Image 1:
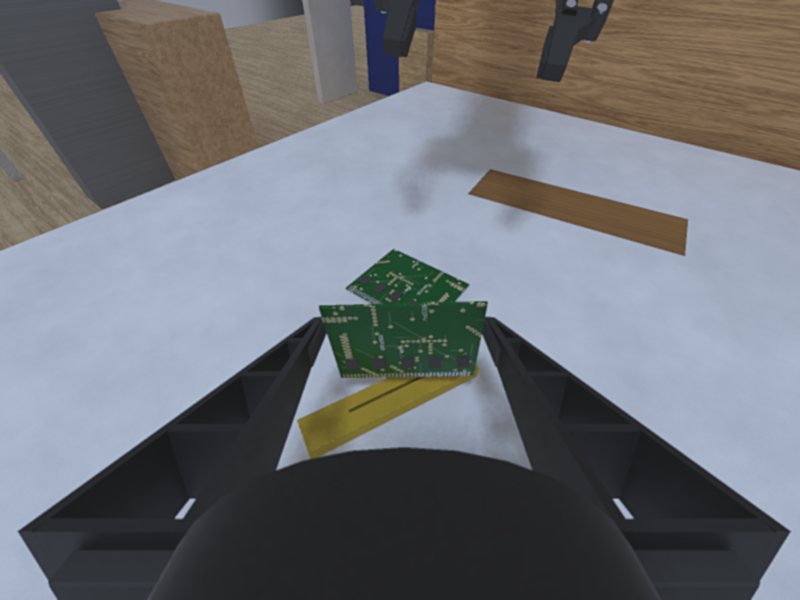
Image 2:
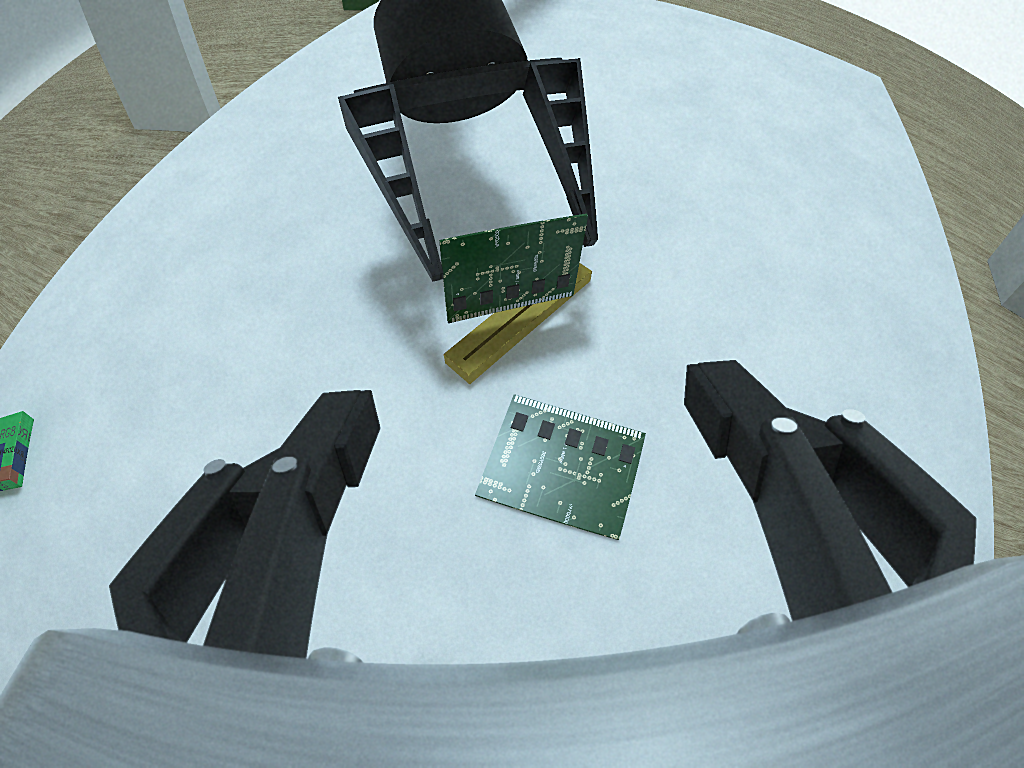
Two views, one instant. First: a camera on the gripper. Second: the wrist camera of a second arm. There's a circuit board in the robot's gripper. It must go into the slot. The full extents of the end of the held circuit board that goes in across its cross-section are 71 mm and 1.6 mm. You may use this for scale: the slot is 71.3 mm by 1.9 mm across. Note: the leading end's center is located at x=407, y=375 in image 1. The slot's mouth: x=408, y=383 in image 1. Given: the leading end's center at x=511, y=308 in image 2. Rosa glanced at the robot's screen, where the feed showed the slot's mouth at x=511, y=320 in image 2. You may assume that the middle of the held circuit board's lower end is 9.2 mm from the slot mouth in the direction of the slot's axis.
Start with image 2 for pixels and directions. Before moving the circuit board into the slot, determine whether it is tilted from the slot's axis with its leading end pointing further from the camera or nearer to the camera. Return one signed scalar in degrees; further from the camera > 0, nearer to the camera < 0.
-2

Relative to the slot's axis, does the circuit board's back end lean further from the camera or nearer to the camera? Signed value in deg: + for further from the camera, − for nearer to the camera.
2

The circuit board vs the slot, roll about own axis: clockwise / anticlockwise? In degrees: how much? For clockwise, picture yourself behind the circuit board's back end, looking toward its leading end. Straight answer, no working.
clockwise, 28°

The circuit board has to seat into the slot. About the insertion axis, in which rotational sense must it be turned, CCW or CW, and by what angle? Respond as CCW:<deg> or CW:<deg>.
CCW:28
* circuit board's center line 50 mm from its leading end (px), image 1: x=403, y=315
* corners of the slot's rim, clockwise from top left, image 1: x=350, y=409, x=458, y=357, x=460, y=359, x=351, y=412
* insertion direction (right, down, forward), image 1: [0.00, 0.69, 0.72]
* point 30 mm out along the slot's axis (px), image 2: x=511, y=284
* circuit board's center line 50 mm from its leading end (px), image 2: x=515, y=238
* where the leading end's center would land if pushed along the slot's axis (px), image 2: x=511, y=318
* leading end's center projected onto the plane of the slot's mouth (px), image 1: x=407, y=384

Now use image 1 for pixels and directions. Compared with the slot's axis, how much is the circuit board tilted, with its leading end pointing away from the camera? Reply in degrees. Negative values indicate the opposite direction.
1
